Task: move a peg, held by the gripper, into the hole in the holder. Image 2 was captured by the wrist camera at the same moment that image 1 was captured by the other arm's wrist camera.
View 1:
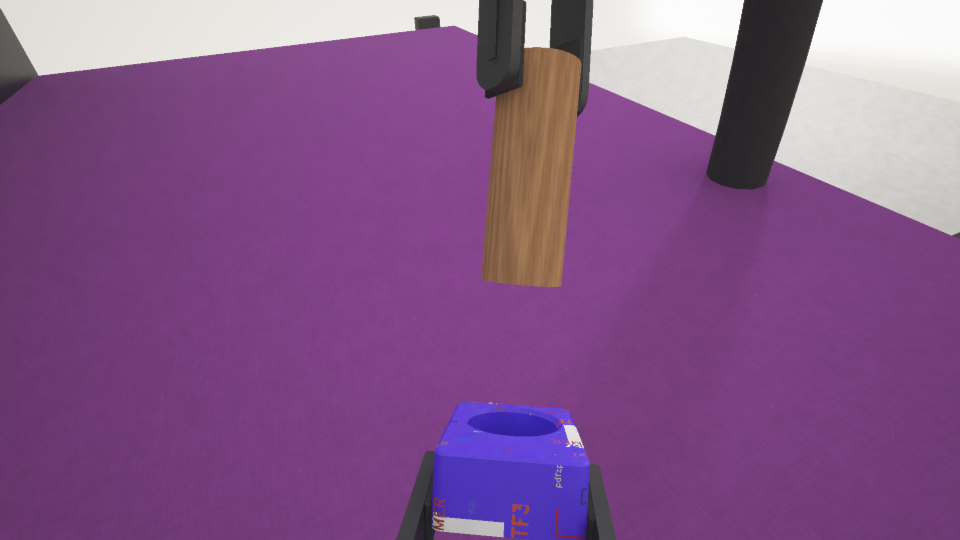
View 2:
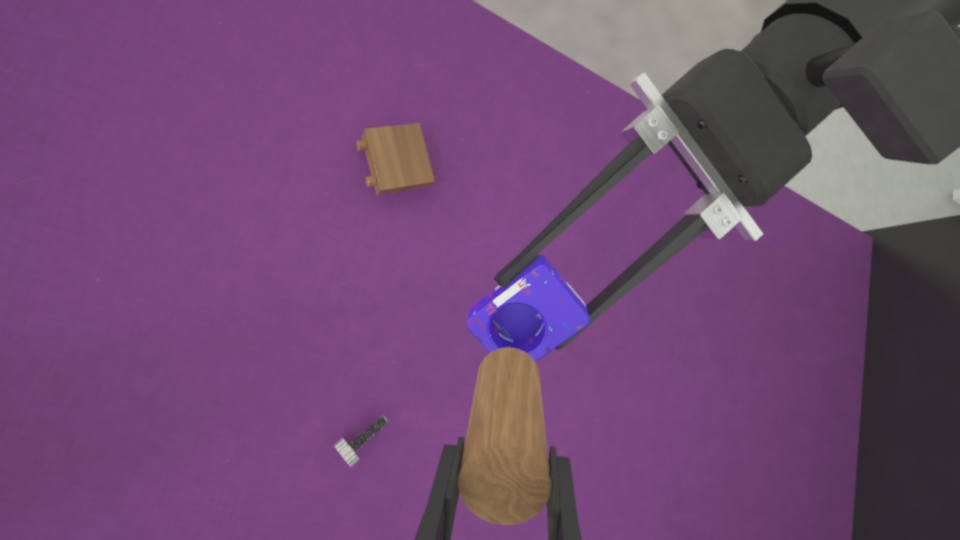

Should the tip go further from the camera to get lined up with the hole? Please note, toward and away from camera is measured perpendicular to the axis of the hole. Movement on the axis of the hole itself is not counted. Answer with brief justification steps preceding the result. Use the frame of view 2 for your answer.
View 2: tip at (508, 376), hole at (516, 330)
View 1: tip at (520, 282), hole at (512, 420)
Let g be the gap along the axis, d the offset away from view 2's camera, and s the offset to the right in view 2
s ≈ -2.1 mm
In view 2 it looks 18.4 mm out along the axis: 0.41 g + 0.91 d + 0.01 s = 18.4
In view 1 it looks 40.9 mm out along the axis: 0.96 g + 0.19 d - 0.2 s = 40.9
Solving: g = 41.9 mm, d = 1.4 mm
So: No

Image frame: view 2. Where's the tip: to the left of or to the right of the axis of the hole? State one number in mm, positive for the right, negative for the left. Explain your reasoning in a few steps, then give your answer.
Tip at (508, 376), hole at (516, 330)
Gap along the axis ≈ 41.9 mm
Pushed straight in, it lands at (512, 332)
Its miss has a component of 4.4 px to the left
Scale that way ≈ 2.06 px/mm
Offset = 4.4 / 2.06 = 2.1 mm
So: -2.1

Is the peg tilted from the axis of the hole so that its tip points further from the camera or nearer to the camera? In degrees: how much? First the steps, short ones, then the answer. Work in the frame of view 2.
Tip at (508, 376)
50 mm back along its center line: (505, 449)
If it were straight, that would be at (501, 459)
The difference has a component of 10.1 px nearer to the camera
At about 2.77 px/mm, that's 10.1 / 2.77 = 3.6 mm
Its tail end leans asin(3.6 / 50) = 4° that way, so its tip points further from the camera
So: 4 degrees further

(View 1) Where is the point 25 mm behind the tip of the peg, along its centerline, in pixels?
(527, 201)

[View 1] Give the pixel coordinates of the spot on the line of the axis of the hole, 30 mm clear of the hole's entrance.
(517, 321)

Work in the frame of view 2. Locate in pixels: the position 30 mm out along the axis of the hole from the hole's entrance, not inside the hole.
(515, 360)

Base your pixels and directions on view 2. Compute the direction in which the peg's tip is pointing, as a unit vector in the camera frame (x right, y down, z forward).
[0.08, -0.23, 0.97]

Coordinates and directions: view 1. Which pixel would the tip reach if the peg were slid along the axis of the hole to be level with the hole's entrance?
(514, 418)

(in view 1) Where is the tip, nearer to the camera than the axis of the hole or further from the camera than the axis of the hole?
Further

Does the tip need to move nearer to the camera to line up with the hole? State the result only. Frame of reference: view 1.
Yes

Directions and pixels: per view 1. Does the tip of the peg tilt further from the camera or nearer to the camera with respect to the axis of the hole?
Further

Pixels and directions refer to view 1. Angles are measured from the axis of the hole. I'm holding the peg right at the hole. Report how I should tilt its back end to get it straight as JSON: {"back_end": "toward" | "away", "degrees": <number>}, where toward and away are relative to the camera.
{"back_end": "away", "degrees": 4}
